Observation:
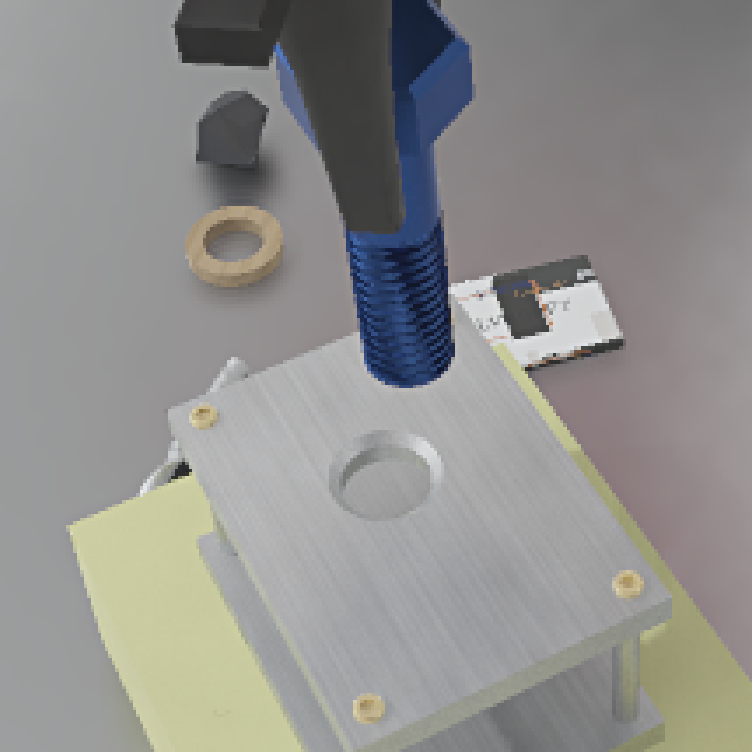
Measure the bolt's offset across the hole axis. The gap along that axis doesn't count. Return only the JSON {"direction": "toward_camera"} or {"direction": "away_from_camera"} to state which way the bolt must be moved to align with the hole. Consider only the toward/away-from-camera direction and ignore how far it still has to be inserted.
{"direction": "away_from_camera"}
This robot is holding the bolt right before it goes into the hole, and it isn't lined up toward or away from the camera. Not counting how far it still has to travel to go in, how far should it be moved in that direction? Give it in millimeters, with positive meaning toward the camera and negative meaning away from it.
-2.1 mm
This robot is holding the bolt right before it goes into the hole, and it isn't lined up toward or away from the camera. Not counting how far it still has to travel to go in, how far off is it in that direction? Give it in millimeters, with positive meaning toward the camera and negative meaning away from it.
+2.1 mm
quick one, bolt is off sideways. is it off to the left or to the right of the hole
to the right
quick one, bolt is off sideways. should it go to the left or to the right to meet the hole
to the left
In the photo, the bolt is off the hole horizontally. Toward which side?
The right side
